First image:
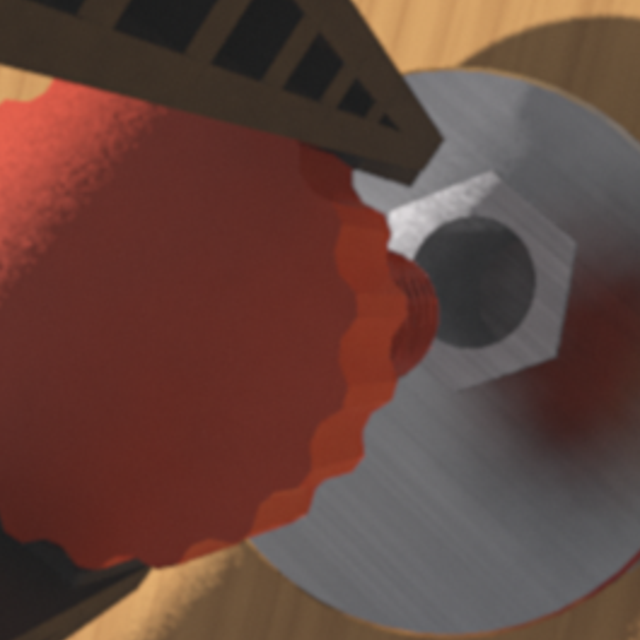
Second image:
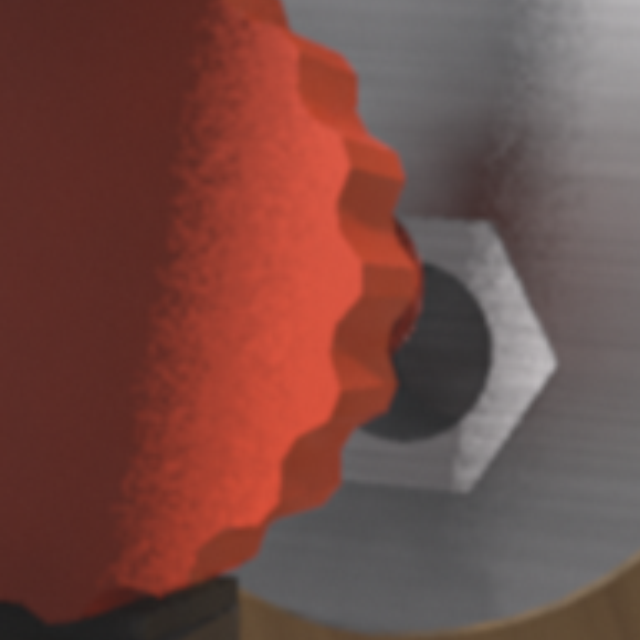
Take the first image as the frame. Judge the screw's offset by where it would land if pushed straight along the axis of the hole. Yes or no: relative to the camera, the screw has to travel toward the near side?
Yes
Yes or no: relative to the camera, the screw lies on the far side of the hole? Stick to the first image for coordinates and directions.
Yes
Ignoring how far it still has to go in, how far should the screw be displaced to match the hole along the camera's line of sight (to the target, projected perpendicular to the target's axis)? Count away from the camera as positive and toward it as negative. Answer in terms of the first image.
-3.5 mm
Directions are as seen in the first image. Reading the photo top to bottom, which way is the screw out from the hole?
Toward the bottom
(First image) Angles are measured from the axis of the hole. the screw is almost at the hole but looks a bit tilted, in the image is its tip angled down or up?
its tip is angled up.
